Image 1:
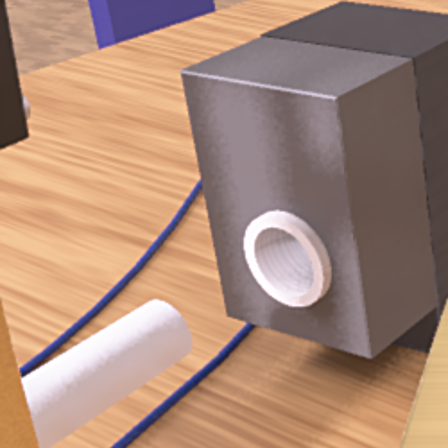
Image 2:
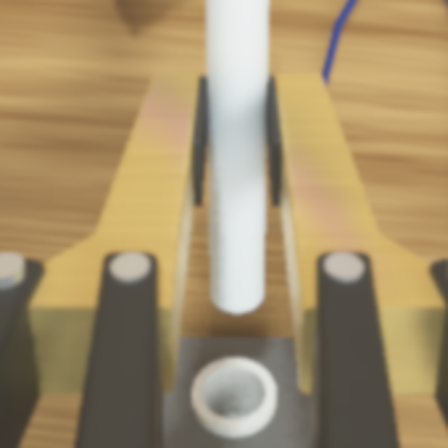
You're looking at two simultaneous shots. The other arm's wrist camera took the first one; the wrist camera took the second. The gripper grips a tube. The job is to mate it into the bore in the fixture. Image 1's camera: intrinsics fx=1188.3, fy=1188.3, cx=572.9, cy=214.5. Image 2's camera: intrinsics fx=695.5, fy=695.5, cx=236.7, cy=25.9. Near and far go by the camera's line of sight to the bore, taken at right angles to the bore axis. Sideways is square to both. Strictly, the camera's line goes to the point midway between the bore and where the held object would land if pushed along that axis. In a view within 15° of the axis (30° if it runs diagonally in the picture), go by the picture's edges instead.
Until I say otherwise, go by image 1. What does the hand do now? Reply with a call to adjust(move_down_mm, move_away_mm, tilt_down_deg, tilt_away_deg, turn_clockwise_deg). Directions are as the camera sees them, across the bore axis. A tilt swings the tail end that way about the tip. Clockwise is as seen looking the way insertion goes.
adjust(1.1, -0.1, 0, 0, 0)
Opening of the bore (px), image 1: (283, 262)
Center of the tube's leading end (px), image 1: (167, 329)
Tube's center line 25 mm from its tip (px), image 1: (56, 400)
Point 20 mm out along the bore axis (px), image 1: (213, 307)
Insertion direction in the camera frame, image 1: [0.48, -0.40, 0.78]
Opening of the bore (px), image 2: (234, 391)
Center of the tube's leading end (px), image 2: (236, 292)
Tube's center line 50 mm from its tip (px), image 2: (237, 95)
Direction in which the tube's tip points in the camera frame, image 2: [0.00, 0.94, 0.35]
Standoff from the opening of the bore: 31 mm
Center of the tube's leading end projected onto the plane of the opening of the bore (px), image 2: (236, 394)
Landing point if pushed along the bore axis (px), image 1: (280, 257)
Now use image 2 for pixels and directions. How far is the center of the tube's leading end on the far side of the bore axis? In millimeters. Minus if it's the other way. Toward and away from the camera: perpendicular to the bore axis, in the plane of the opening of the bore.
-1
